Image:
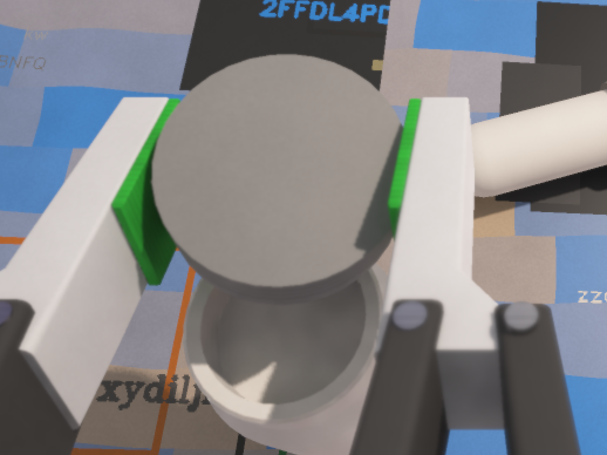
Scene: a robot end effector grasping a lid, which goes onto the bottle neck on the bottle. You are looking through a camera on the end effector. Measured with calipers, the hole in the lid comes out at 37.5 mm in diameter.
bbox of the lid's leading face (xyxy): [166, 89, 402, 304]
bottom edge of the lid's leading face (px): (273, 305)
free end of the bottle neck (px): (284, 319)
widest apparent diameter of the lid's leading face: 238 px
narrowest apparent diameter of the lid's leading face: 214 px
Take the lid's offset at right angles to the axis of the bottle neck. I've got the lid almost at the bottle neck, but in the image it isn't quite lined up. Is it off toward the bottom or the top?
top
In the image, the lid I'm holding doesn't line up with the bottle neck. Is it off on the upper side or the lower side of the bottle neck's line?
upper
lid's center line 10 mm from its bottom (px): (287, 173)
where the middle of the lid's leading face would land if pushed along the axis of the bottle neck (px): (296, 204)
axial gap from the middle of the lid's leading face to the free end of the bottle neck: 7.6 mm
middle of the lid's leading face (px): (289, 191)
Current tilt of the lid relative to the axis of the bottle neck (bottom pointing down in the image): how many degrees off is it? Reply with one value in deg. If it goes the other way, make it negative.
0
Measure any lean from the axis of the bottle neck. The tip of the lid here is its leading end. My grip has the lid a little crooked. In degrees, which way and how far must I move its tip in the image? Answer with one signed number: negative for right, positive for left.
-9°
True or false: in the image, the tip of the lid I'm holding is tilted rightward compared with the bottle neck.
False
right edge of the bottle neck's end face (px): (379, 321)
